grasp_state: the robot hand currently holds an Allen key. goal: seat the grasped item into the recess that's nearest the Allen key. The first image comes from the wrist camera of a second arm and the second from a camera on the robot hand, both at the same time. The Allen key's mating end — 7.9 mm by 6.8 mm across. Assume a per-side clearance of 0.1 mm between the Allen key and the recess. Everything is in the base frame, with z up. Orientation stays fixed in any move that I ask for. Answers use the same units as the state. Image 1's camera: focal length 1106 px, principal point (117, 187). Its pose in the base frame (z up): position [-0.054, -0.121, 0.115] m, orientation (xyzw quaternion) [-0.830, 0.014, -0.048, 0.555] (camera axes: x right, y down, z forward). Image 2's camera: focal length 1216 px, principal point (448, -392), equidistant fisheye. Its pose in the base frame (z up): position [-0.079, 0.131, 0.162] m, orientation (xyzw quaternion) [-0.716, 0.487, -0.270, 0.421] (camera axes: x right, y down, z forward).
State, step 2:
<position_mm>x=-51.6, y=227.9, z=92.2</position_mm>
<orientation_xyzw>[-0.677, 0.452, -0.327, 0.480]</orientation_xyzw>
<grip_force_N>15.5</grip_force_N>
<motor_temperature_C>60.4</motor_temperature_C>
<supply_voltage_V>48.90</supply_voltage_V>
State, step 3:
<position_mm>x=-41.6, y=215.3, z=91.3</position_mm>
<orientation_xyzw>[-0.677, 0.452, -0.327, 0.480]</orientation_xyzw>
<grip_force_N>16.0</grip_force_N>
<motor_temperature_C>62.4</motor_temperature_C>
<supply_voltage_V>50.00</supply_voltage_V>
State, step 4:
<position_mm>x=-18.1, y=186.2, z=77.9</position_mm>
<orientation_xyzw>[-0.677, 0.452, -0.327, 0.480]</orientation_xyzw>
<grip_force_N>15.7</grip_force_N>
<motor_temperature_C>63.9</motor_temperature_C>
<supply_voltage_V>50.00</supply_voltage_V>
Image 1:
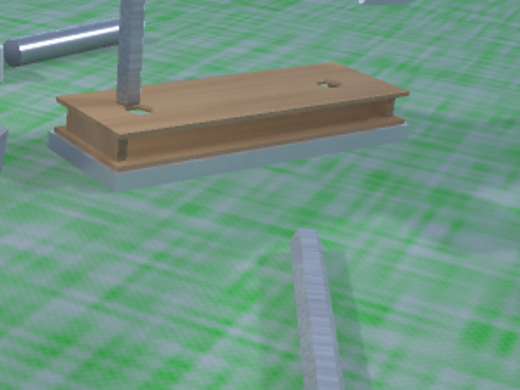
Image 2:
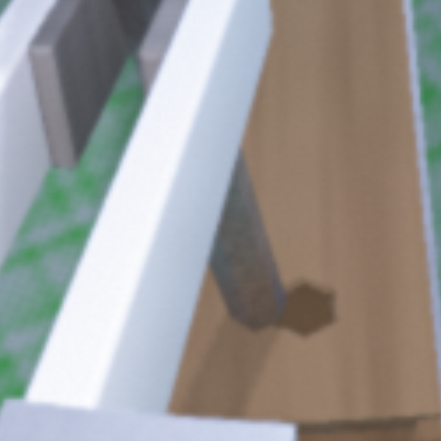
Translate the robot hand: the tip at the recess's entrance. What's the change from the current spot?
x=2.6, y=-5.2, z=-0.2
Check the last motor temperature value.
63.9 C
